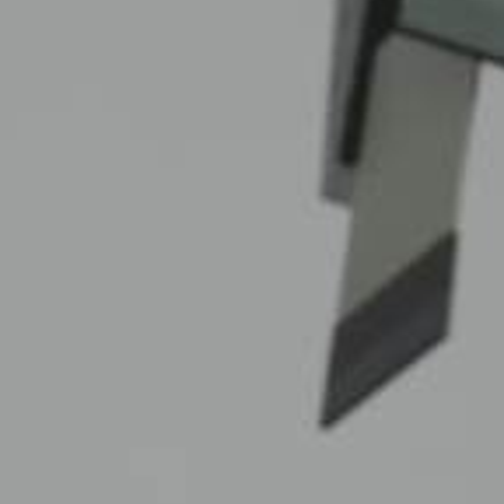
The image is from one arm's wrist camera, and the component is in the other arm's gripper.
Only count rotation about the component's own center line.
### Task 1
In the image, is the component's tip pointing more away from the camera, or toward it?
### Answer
Toward

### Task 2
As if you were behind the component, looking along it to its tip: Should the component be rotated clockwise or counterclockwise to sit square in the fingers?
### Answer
Clockwise

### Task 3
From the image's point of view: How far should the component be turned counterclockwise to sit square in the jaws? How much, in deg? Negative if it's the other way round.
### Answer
18.0

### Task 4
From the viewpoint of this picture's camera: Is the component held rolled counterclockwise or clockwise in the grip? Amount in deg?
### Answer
Clockwise, 18.0 deg

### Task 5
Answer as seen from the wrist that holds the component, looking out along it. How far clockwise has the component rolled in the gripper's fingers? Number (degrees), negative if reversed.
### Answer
-18.0
